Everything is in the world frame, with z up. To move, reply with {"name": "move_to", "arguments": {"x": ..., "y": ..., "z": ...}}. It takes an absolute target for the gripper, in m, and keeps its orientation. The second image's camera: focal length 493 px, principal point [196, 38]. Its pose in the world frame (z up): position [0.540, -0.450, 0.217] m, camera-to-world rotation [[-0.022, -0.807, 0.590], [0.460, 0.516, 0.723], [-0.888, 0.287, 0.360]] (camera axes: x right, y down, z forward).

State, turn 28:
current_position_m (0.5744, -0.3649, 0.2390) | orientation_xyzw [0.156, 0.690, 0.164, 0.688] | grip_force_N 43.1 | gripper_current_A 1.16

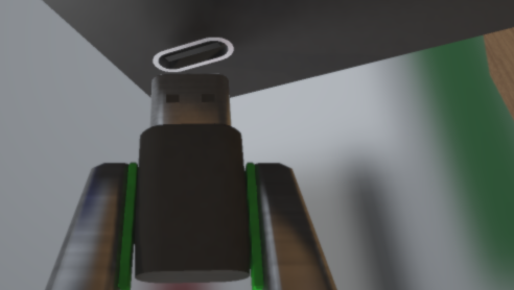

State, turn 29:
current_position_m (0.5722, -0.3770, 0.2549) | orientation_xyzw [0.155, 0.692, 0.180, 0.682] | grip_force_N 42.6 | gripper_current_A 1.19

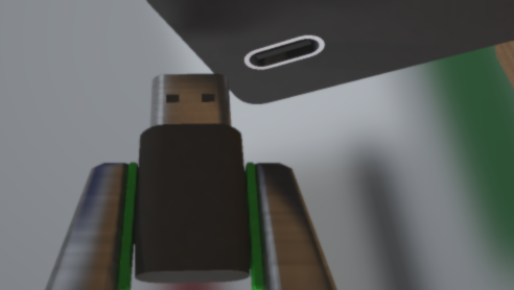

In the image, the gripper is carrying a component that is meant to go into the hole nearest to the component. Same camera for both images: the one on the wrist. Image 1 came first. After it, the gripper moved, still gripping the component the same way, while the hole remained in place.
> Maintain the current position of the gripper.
{"name": "move_to", "arguments": {"x": 0.5722, "y": -0.3770, "z": 0.2549}}
